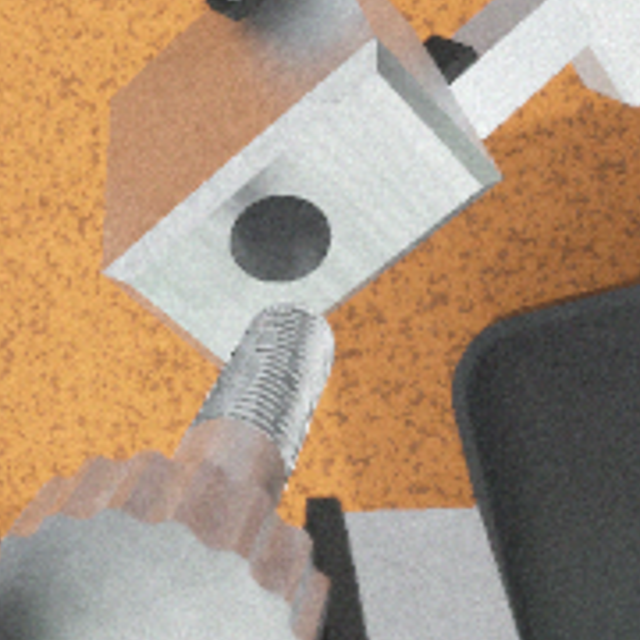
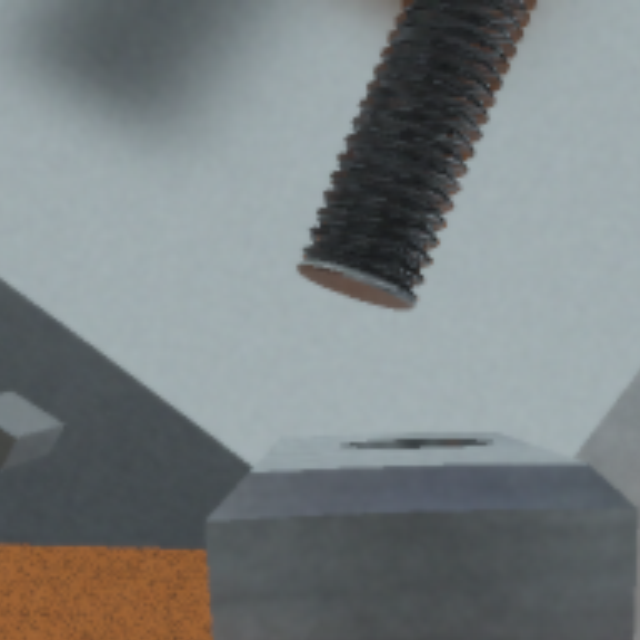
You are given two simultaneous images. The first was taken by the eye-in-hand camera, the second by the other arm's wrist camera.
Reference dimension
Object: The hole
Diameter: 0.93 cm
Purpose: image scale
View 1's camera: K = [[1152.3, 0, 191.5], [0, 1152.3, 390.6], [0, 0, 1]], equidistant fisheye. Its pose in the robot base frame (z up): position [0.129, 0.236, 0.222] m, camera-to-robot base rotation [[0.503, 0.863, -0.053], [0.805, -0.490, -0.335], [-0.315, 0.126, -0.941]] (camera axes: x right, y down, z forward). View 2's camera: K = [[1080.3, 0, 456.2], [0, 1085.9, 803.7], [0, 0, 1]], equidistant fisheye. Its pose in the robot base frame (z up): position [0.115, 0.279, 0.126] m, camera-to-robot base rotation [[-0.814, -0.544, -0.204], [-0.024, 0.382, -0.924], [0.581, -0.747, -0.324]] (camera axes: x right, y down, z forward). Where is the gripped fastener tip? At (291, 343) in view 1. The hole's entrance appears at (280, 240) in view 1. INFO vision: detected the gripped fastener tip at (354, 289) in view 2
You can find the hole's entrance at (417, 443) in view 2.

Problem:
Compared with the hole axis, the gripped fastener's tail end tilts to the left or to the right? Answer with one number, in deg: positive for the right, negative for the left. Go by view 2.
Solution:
21
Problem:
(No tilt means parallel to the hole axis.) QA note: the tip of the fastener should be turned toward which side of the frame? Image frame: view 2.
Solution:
Right
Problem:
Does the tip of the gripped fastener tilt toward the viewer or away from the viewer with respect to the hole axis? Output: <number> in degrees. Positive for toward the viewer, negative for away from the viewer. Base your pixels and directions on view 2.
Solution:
5
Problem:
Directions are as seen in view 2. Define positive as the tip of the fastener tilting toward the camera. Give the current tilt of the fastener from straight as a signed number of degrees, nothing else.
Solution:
5
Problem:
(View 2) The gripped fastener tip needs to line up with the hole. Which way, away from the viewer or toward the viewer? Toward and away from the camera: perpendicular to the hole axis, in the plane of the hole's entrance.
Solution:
Toward
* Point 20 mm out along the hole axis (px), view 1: (308, 372)
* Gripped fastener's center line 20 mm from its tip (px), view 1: (240, 450)
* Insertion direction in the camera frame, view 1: [-0.04, -0.61, 0.79]
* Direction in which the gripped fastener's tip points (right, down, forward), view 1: [0.26, -0.41, 0.87]
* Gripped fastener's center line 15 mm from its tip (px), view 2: (437, 78)
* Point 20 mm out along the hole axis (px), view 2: (412, 115)
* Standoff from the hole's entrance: 10 mm
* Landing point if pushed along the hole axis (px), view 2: (358, 442)
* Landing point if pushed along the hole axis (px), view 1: (279, 283)
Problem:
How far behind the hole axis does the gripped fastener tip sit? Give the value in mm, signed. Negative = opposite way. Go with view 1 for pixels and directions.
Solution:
5
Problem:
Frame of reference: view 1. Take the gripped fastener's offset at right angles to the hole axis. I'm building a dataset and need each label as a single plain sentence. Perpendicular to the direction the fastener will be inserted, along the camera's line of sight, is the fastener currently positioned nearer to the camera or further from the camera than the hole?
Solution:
It is positioned further from the camera.
